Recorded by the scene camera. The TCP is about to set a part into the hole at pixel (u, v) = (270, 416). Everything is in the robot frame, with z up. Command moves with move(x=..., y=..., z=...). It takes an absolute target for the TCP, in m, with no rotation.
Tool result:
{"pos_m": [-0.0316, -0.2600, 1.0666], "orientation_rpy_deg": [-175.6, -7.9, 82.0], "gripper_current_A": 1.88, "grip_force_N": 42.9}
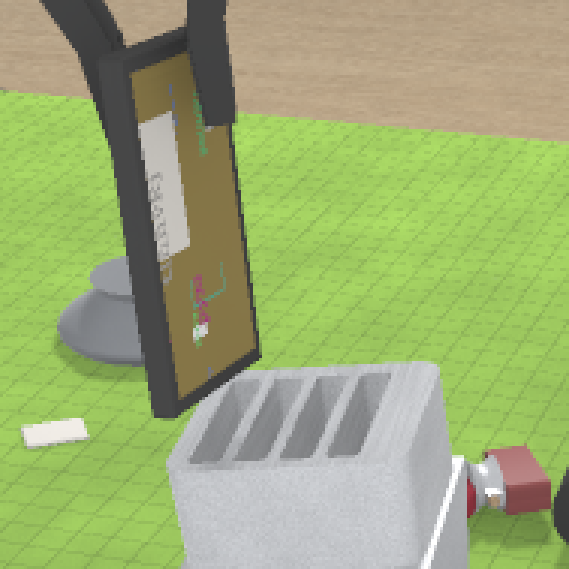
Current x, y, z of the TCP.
[-0.0316, -0.2600, 1.0666]
